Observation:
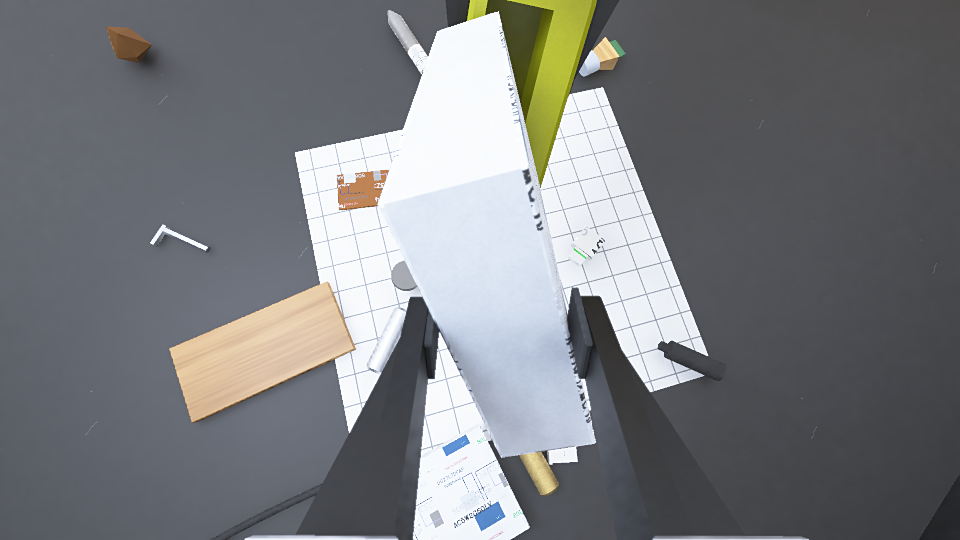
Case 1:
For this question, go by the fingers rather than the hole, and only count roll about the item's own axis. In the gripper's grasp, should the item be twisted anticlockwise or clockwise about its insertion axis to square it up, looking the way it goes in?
Clockwise
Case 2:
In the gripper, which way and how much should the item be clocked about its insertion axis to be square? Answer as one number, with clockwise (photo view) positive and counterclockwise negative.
16°
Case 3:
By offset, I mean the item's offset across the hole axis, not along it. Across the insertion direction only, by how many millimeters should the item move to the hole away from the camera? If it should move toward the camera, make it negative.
-4.1 mm
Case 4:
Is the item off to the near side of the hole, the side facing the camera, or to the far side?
far
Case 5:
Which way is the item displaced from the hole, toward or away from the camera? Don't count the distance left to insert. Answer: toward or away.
away
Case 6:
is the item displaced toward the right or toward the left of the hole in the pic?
toward the left
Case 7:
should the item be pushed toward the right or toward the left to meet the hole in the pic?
toward the right
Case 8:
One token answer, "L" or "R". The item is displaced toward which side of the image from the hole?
L
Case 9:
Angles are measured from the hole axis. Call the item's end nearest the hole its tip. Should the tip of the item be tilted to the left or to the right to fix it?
The tip should be tilted to the right.
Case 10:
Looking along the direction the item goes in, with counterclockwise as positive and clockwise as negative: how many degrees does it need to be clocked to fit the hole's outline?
-27°
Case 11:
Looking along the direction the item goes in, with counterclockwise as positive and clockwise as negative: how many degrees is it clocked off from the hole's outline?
27°
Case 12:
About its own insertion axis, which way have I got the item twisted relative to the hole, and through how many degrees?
Counterclockwise, through 27 degrees.
